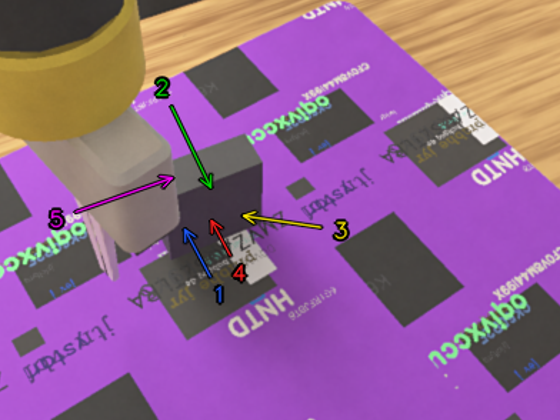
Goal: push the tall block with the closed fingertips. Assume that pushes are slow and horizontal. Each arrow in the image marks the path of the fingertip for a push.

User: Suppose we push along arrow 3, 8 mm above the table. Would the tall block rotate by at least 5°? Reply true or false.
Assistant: true
